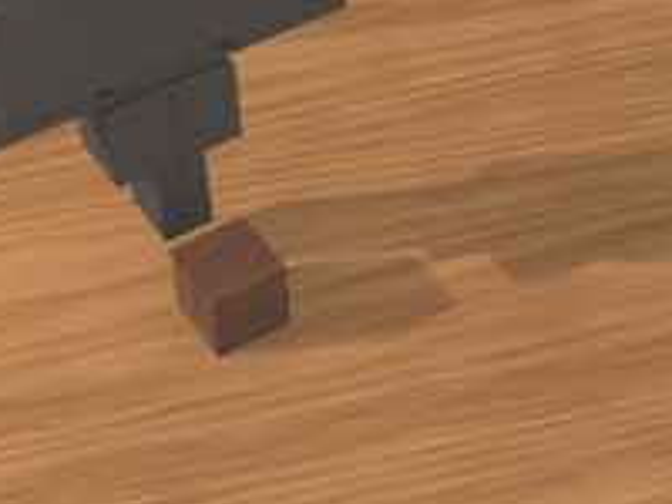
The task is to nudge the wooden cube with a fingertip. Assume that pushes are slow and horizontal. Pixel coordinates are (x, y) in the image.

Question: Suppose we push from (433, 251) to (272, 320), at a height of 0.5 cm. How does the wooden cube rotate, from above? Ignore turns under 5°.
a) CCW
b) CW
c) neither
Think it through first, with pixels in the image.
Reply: In the image, it goes mostly left.
The center of mass is at (230, 286). Projected to the push's height, it's at (232, 302).
The push's line passes below the center of mass.
Pushing left, below the center of mass, turns it clockwise.
Answer: b
